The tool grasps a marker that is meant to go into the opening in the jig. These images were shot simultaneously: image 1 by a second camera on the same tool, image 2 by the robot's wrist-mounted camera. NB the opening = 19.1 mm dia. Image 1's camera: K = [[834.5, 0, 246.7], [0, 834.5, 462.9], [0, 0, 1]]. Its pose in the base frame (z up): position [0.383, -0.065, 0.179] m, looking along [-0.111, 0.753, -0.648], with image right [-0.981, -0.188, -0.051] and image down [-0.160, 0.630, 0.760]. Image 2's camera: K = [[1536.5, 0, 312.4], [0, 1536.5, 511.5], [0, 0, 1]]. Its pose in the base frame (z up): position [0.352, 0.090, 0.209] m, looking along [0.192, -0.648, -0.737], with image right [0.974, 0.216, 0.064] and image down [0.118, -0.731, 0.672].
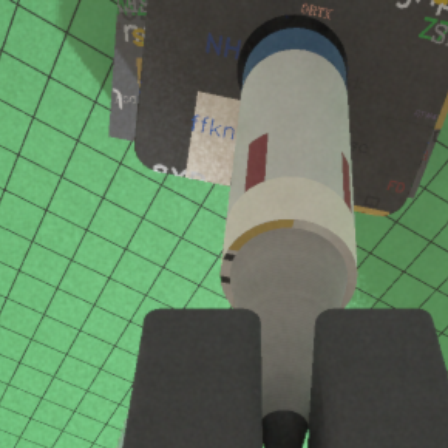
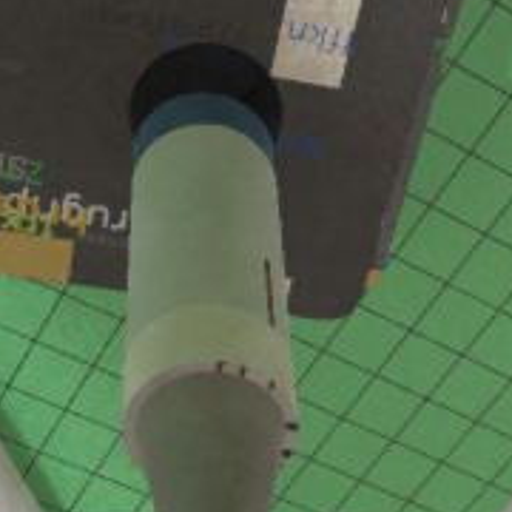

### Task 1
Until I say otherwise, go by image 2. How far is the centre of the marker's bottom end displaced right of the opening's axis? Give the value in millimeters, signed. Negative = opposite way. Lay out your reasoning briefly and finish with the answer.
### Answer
Leading end at [203, 152], opening at [206, 115]
Gap along the axis ≈ 6.1 mm
Pushed straight in, it lands at [203, 128]
Its miss has a component of 3.2 px left
Scale that way ≈ 8.07 px/mm
Offset = 3.2 / 8.07 = 0.4 mm
=> -0.4

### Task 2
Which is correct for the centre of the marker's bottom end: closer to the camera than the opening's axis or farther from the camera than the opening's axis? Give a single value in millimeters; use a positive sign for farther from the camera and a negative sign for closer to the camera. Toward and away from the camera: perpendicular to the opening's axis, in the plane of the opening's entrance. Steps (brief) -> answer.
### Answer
Image 2: leading end at [203, 152], opening at [206, 115]
Image 1: leading end at [294, 79], opening at [292, 73]
Let g be the gap along the axis, d the offset away from image 2's camera, and s the offset to the right in image 2
s ≈ -0.4 mm
In image 2 it looks 4.4 mm out along the axis: 0.47 g + 0.88 d = 4.4
In image 1 it looks 0.9 mm out along the axis: 0.41 g - 0.91 d = 0.9
Solving: g = 6.1 mm, d = 1.8 mm
=> 1.8
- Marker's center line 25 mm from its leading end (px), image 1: [292, 158]
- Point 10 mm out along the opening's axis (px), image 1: [291, 101]
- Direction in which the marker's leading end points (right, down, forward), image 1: [0.05, -0.76, 0.65]
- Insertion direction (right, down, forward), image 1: [0.05, -0.76, 0.65]
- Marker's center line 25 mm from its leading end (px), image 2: [206, 266]
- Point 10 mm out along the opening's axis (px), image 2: [207, 155]
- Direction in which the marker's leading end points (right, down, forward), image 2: [-0.06, -0.67, 0.74]
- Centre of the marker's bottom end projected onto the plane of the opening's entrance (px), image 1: [295, 62]
